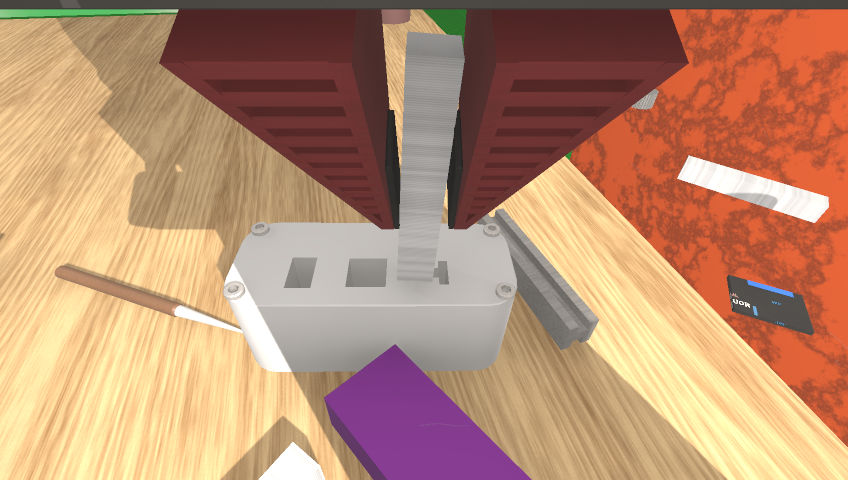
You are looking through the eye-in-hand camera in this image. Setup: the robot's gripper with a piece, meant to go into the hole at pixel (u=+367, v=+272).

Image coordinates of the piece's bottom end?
x=414, y=267
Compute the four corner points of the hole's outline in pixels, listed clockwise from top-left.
x=349, y=258, x=387, y=258, x=385, y=287, x=345, y=287
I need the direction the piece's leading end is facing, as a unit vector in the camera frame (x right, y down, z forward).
[-0.07, 0.68, 0.73]
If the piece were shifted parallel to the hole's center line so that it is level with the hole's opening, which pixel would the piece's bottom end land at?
x=414, y=273
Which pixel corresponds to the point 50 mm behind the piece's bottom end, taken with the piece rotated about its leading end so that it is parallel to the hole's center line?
x=417, y=140
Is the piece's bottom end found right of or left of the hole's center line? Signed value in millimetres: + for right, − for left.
17.1
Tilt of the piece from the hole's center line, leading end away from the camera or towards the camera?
away
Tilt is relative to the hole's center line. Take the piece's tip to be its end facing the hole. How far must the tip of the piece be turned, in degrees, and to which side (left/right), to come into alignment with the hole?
2 degrees, right
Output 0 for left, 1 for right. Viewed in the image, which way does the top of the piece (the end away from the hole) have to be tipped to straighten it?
0
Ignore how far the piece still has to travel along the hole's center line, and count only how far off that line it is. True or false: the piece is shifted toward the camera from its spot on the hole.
True
